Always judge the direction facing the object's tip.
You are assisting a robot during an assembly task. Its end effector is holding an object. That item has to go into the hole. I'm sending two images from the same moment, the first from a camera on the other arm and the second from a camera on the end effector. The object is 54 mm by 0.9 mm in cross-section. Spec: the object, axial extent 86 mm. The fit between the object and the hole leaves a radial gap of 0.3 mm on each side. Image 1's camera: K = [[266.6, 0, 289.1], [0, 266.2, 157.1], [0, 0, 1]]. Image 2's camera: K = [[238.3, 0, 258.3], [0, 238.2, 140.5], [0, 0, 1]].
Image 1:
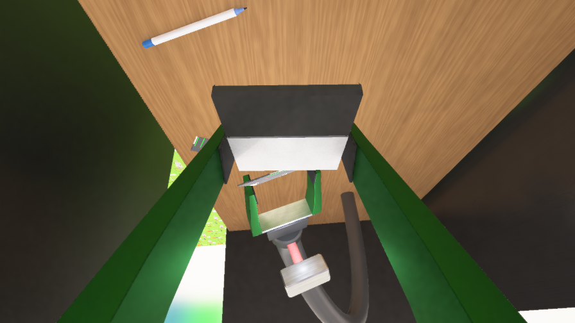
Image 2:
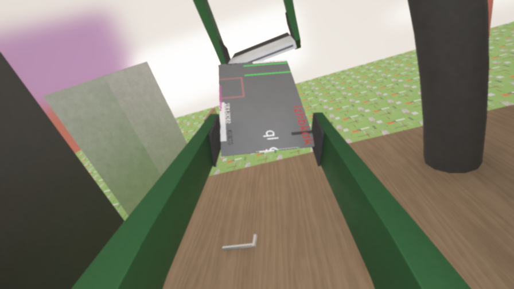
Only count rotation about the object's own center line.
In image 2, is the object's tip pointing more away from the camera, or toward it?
Away
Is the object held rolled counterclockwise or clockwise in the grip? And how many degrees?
2° counterclockwise
